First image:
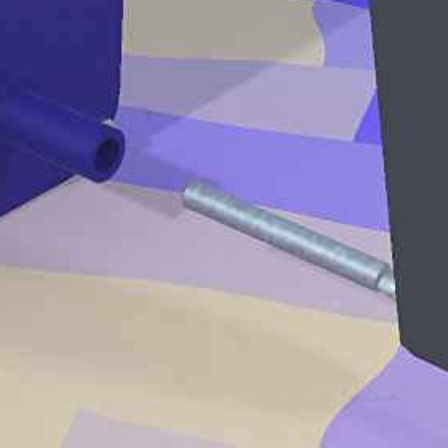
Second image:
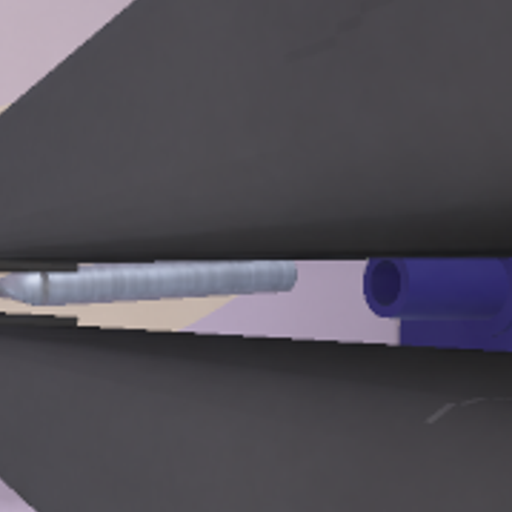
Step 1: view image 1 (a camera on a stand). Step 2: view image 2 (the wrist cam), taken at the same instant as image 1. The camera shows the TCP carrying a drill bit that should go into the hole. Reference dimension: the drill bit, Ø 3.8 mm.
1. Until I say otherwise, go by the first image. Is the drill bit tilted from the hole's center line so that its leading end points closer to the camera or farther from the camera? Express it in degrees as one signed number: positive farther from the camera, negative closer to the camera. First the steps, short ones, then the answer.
If it were straight, the drill bit would be seen about 59° from end-on
It's seen about 64° from end-on
Its back end leans 64 - 59 = 5° farther from the camera, so its leading end points closer to the camera
Answer: -5
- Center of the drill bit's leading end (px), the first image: (188, 192)
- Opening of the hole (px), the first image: (106, 155)
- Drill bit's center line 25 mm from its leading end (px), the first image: (355, 266)
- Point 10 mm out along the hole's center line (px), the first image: (164, 181)
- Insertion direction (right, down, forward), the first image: [-0.80, -0.29, 0.53]
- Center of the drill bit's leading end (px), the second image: (288, 273)
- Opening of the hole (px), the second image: (385, 283)
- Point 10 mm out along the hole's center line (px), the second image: (318, 280)
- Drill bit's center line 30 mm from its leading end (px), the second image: (29, 287)
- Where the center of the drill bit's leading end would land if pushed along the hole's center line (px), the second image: (387, 277)
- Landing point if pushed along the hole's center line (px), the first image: (103, 155)
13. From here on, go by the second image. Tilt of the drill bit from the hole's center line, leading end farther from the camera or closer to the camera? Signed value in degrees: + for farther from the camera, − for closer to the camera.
-3
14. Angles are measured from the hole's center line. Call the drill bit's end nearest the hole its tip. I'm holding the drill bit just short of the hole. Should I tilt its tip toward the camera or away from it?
Away from the camera.
